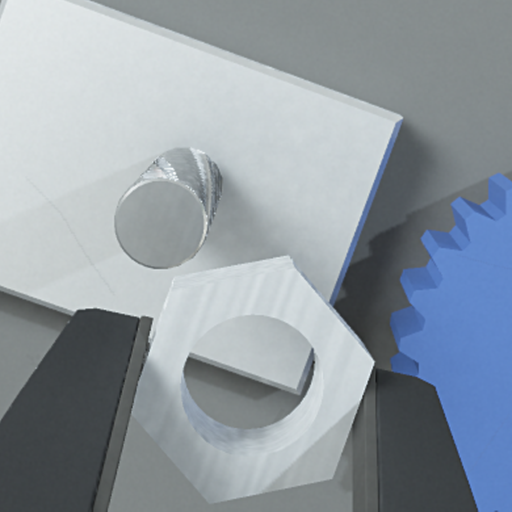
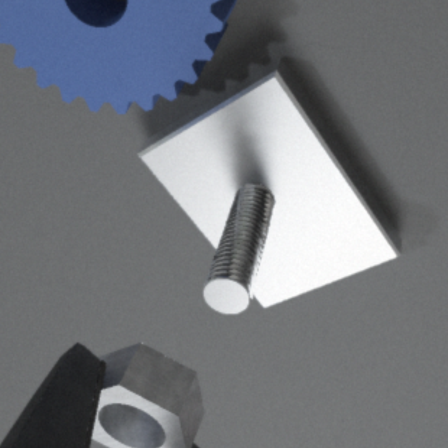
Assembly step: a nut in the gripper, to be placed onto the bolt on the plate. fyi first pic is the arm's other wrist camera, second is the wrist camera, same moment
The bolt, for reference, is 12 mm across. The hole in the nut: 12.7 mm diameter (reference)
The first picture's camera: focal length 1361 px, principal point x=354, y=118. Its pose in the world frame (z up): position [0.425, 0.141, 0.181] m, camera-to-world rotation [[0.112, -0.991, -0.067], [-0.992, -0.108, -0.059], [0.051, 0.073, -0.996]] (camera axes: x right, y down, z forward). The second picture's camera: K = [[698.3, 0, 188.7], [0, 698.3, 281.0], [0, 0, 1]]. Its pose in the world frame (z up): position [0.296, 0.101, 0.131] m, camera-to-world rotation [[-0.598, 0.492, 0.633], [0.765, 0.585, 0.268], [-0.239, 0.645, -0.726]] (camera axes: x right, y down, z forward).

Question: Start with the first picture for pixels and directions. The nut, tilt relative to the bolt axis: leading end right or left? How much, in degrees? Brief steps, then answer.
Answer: Leading end at x=249, y=363
10 mm back along its center line: x=252, y=385
If it were straight, that would be at x=246, y=391
The difference has a component of 6.3 px right
At about 11.27 px/mm, that's 6.3 / 11.27 = 0.6 mm
Its back end leans asin(0.6 / 10) = 3° that way, so its leading end points left
So: Left, 3°
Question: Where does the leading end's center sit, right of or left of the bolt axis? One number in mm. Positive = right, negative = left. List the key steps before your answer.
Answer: Leading end at x=249, y=363, bolt at x=160, y=224
Gap along the axis ≈ 39.9 mm
Pushed straight on, it lands at x=257, y=283
Its miss has a component of 96.4 px right
Scale that way ≈ 8.03 px/mm
Offset = 96.4 / 8.03 = 12.0 mm
So: 12.0
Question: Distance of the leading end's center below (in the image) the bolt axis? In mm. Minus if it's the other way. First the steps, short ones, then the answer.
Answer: Leading end at x=249, y=363, bolt at x=160, y=224
Gap along the axis ≈ 39.9 mm
Pushed straight on, it lands at x=257, y=283
Its miss has a component of 60.0 px down in the image
Scale that way ≈ 7.92 px/mm
Offset = 60.0 / 7.92 = 7.6 mm
So: 7.6
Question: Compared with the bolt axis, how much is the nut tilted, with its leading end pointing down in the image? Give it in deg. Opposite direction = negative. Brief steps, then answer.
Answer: Leading end at x=249, y=363
10 mm back along its center line: x=252, y=385
If it were straight, that would be at x=246, y=391
The difference has a component of 6.3 px up in the image
At about 11.05 px/mm, that's 6.3 / 11.05 = 0.6 mm
Its back end leans asin(0.6 / 10) = 3° that way, so its leading end points down in the image
So: 3
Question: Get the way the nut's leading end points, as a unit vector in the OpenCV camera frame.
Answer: [-0.11, -0.02, 0.99]
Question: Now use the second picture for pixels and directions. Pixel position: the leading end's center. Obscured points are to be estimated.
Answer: x=152, y=383
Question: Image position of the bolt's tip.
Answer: x=226, y=296
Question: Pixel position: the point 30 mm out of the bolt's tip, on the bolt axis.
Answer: x=196, y=393
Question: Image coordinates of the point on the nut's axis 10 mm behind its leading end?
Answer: x=131, y=426
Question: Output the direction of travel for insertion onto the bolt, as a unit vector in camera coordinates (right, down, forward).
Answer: [0.24, -0.64, 0.73]
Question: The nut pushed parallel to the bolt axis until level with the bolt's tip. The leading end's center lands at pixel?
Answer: x=200, y=251
